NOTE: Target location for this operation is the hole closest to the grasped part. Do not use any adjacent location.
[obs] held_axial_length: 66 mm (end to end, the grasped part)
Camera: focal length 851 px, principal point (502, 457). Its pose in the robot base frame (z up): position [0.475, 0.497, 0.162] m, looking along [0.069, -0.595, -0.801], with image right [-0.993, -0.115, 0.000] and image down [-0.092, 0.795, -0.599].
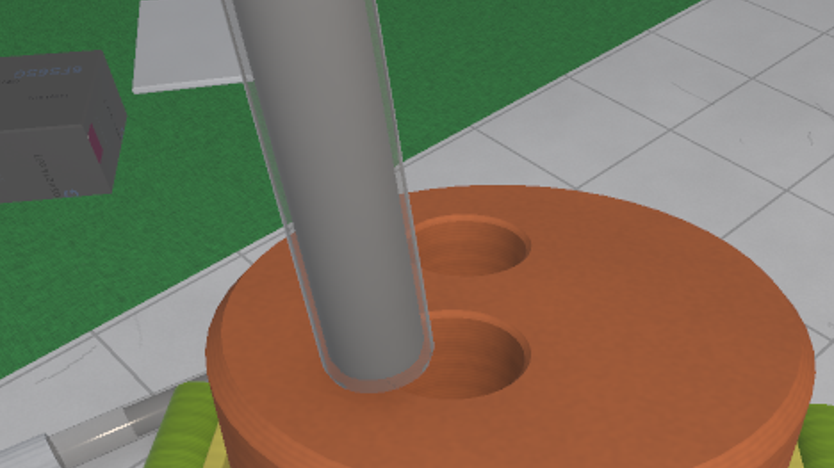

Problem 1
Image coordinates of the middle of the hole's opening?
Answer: (452, 351)
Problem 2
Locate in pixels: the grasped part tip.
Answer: (380, 362)
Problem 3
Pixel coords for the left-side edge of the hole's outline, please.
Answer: (378, 354)
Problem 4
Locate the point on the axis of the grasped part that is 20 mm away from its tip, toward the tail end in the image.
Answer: (323, 106)
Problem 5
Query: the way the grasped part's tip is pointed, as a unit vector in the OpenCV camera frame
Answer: [0.08, 0.74, 0.67]
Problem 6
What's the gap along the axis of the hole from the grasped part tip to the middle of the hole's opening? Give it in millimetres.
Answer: 0.6 mm
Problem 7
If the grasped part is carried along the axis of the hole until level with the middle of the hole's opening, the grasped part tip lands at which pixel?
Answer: (380, 368)
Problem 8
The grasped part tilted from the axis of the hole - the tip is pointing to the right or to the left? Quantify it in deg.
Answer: Right, 6°
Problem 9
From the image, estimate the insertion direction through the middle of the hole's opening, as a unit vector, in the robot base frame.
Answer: [0.00, 0.21, -0.98]
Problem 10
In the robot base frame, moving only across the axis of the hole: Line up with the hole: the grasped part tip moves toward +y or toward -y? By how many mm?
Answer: -y, 3.1 mm
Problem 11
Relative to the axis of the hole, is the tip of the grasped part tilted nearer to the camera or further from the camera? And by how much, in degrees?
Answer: 0°
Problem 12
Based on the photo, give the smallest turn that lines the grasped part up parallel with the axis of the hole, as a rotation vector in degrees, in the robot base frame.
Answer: [2, -6, -1]
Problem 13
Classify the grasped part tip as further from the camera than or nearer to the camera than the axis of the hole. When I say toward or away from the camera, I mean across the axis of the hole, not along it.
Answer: Nearer
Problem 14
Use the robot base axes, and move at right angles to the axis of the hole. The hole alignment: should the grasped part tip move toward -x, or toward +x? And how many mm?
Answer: -x, 5.2 mm
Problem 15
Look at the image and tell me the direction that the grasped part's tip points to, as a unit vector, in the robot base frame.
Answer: [-0.11, 0.18, -0.98]
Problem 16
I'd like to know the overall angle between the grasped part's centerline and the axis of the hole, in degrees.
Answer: 6°
